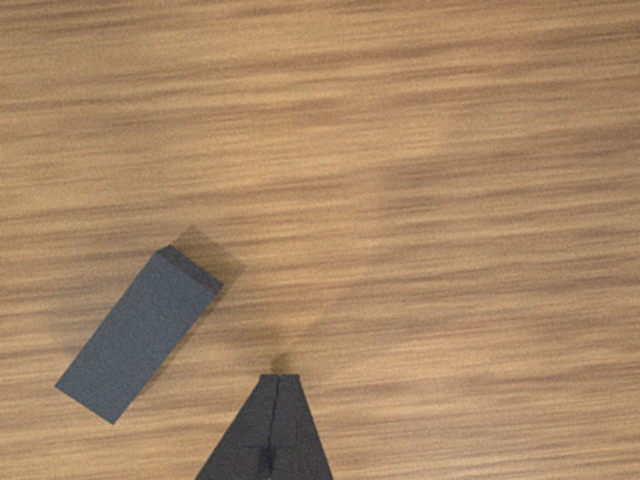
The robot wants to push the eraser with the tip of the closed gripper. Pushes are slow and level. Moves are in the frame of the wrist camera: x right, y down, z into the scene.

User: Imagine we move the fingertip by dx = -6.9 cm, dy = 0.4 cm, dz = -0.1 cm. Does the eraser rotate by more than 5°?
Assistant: Yes.

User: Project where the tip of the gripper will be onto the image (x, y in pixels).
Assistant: [80, 400]

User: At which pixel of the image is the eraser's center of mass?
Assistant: [142, 333]

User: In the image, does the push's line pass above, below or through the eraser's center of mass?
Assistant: Below it
